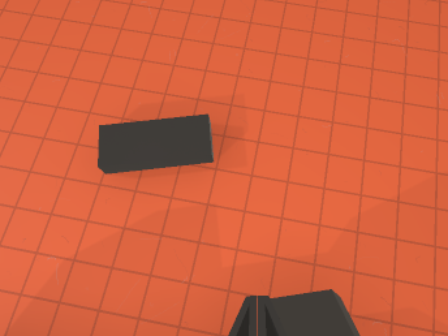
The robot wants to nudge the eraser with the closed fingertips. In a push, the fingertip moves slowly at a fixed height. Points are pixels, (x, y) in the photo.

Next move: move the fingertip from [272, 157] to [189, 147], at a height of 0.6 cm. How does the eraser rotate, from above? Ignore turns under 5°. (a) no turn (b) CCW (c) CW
a

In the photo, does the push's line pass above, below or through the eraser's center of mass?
Through it

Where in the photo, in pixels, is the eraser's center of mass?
[157, 144]

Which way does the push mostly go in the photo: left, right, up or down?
left
